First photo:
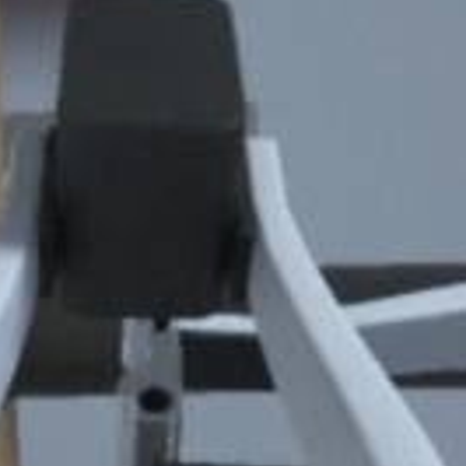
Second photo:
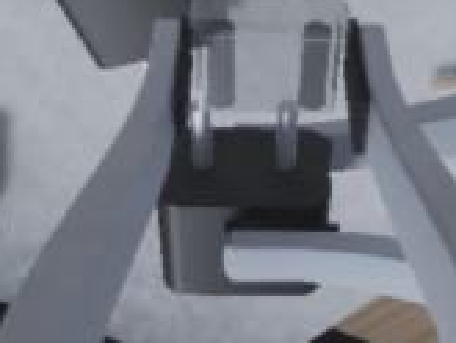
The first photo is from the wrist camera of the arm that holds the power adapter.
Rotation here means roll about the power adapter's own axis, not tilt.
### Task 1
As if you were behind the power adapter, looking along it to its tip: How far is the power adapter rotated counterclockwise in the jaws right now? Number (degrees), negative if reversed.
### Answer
0
